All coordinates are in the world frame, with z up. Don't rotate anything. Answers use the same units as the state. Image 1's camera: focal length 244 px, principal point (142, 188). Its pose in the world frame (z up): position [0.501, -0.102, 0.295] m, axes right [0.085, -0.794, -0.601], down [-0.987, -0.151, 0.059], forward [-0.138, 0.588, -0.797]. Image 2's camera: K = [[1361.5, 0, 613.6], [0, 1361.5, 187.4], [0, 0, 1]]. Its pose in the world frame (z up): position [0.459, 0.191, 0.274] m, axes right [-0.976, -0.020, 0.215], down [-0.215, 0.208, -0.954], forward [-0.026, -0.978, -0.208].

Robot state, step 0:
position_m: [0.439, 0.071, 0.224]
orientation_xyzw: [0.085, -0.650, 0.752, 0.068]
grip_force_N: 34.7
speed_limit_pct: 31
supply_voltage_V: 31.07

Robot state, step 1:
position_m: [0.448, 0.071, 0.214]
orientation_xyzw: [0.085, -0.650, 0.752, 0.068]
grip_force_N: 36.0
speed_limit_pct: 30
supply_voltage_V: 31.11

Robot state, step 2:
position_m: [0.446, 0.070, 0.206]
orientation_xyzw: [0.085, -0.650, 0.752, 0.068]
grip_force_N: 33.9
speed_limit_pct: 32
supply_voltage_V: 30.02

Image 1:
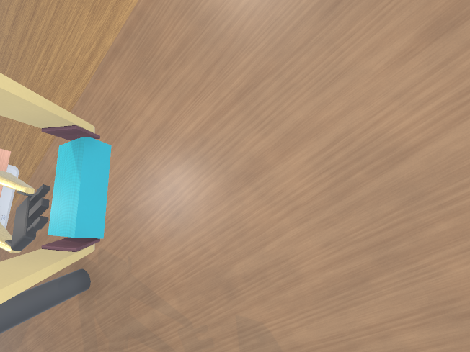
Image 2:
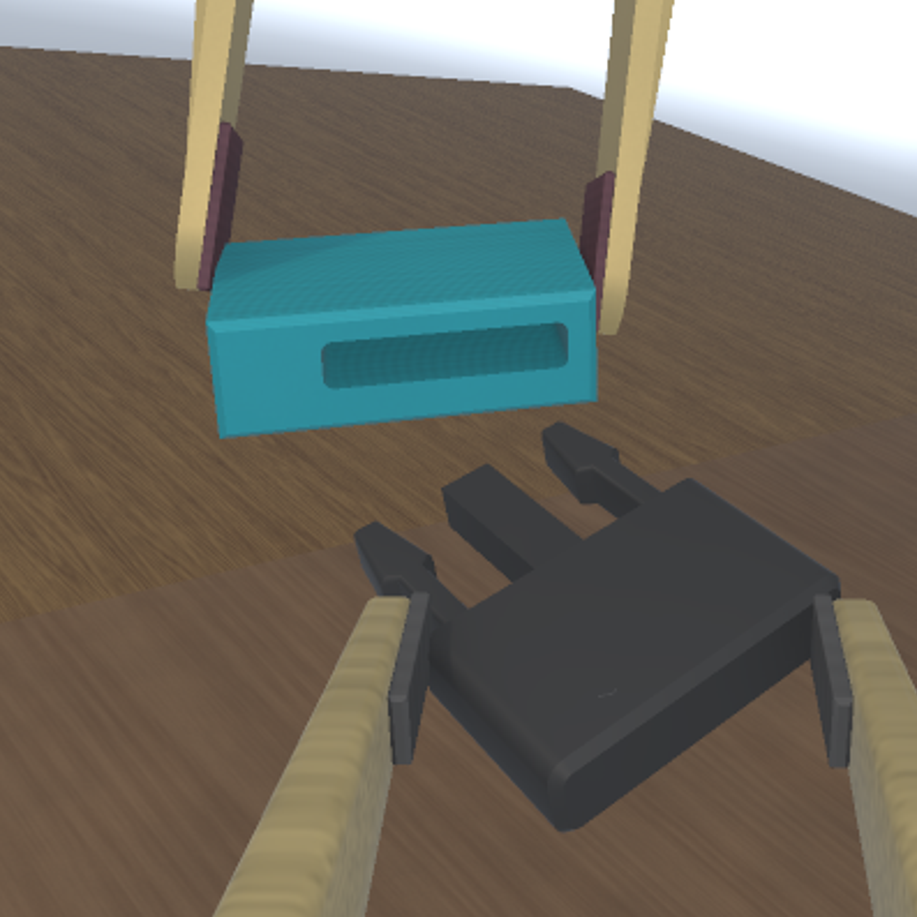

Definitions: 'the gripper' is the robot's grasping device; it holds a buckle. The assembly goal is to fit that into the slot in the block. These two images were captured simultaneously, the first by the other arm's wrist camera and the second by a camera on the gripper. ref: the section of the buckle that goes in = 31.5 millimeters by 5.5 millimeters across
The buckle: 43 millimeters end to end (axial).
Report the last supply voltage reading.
30.02 V
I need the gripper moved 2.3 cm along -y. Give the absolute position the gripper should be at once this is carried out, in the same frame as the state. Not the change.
[0.446, 0.047, 0.206]
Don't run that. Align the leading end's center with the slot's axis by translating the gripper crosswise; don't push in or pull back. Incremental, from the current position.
[0.000, 0.000, 0.003]
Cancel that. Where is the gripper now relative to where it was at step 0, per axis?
[0.007, -0.001, -0.018]
